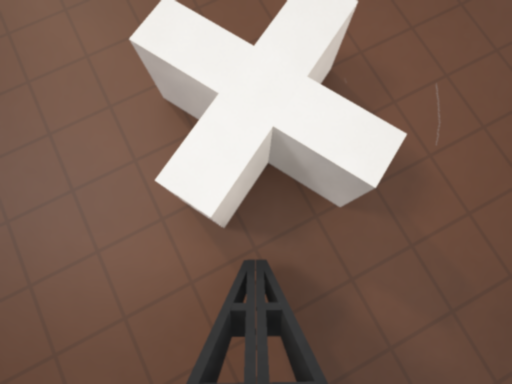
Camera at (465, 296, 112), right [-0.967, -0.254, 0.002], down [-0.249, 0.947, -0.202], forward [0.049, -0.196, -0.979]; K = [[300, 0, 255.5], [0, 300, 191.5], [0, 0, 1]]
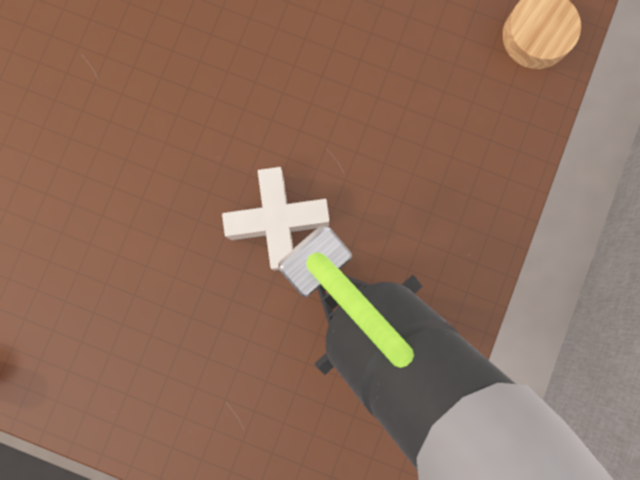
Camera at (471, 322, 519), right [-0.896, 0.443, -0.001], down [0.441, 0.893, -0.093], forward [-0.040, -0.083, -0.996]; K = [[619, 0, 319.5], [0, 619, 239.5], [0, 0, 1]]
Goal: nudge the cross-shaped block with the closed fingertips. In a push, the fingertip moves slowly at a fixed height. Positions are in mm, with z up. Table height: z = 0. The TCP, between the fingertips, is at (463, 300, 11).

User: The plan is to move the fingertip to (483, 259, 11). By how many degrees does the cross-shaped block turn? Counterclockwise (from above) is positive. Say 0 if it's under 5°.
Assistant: -24

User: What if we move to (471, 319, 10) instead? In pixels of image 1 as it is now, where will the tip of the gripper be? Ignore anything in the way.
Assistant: (217, 319)
